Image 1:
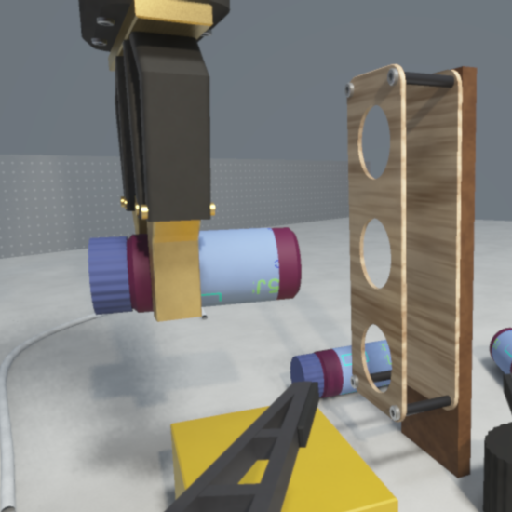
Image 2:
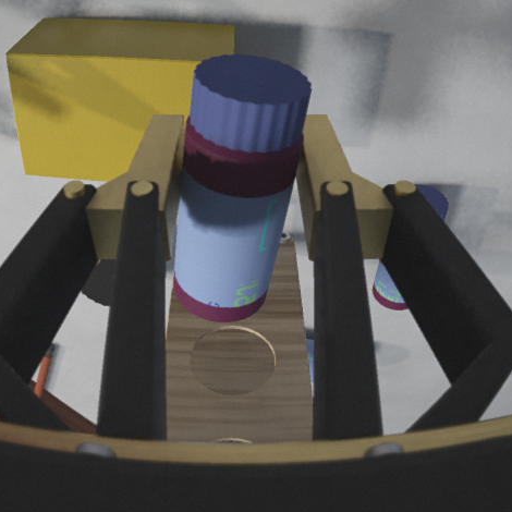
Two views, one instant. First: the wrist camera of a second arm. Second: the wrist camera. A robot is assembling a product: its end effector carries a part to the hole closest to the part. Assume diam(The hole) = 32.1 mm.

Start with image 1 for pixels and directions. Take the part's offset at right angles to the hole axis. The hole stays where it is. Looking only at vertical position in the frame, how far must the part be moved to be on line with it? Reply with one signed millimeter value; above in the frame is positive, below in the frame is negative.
+1 mm

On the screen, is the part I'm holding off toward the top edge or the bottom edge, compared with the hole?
bottom

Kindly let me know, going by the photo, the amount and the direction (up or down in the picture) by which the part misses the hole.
Down, 1 mm

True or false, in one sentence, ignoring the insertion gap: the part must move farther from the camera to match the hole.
True, it must move farther from the camera.

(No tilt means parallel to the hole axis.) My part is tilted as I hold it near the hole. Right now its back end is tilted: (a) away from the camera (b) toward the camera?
a
